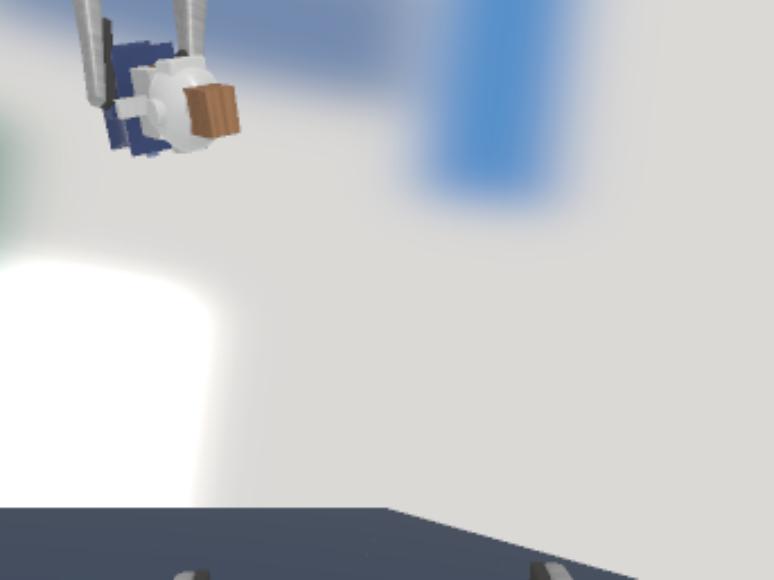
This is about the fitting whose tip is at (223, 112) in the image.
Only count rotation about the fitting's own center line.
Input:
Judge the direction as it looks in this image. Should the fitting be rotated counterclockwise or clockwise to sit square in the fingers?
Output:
Clockwise
